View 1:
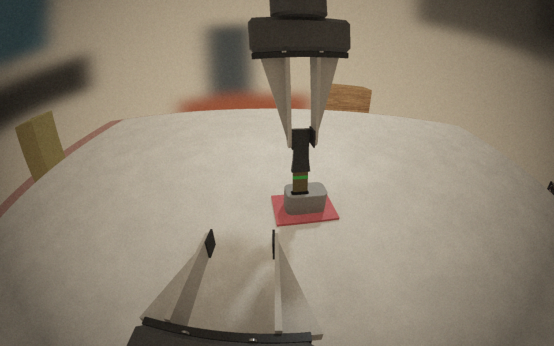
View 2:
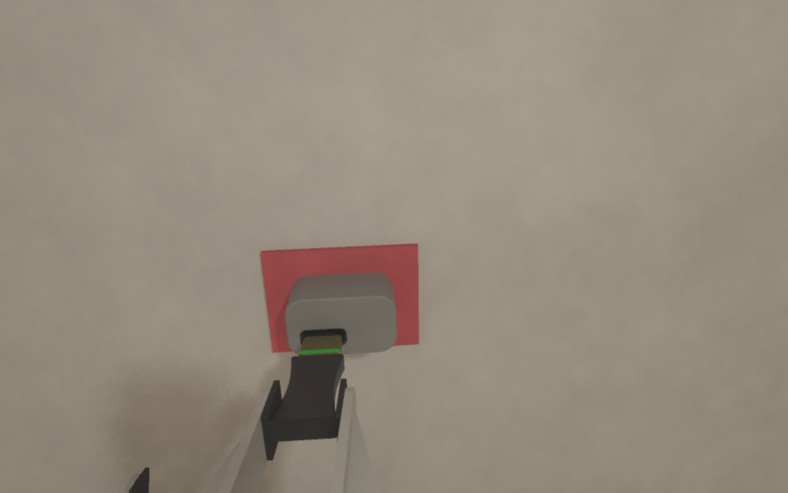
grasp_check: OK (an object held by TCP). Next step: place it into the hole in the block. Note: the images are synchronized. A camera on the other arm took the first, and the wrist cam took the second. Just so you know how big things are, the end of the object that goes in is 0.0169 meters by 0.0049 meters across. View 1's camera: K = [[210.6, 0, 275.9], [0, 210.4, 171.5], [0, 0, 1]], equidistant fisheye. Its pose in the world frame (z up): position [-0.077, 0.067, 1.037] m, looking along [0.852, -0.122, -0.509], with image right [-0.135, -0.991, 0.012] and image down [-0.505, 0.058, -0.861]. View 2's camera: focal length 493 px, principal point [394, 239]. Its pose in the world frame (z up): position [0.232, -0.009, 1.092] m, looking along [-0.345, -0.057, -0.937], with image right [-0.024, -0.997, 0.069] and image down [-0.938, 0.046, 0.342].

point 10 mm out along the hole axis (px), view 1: [300, 185]

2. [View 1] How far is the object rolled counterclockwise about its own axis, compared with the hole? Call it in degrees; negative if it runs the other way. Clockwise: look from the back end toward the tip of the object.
0
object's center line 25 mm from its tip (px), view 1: [300, 170]
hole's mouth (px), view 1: [299, 192]

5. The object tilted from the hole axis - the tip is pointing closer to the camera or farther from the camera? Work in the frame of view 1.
closer

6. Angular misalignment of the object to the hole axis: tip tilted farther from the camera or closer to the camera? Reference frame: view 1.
closer
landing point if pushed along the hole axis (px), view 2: [323, 337]
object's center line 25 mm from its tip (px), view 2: [317, 364]

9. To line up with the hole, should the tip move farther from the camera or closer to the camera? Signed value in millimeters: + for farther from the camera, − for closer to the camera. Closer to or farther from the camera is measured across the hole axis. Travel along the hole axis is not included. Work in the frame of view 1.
0.0
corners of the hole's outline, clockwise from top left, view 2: [301, 332], [344, 329], [345, 343], [302, 346]
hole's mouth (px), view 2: [323, 337]
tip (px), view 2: [323, 340]
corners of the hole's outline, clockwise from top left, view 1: [291, 191], [307, 190], [308, 193], [292, 194]

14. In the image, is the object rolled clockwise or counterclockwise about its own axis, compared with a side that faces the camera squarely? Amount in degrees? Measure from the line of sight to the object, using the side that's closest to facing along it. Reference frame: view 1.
Can't tell exactly from this view: somewhere between 2° clockwise and 26° counterclockwise. I'd look again from closer, or from another side.
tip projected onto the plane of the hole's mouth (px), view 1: [299, 192]
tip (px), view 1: [300, 190]
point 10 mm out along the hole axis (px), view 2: [322, 350]
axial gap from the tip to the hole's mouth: 2.4 mm

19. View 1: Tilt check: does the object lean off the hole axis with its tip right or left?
right

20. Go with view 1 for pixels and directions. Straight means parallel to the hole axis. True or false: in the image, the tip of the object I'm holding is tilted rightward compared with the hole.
True
